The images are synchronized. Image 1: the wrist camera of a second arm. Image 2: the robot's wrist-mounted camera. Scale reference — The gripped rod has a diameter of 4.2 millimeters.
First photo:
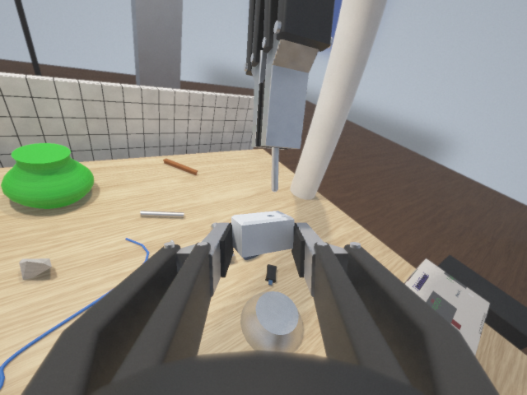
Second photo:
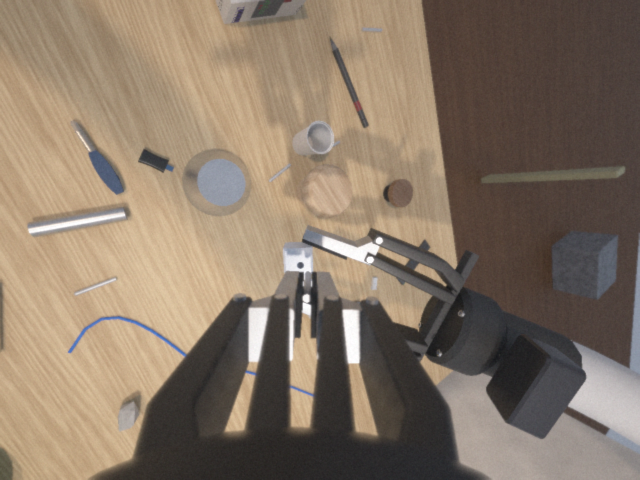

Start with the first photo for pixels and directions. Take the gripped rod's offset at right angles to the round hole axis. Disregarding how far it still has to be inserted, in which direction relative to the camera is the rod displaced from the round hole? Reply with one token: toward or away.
toward
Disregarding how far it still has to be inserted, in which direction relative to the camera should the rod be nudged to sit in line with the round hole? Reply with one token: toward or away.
away
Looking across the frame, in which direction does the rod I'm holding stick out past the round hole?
To the right.
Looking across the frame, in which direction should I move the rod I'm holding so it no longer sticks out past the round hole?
To the left.
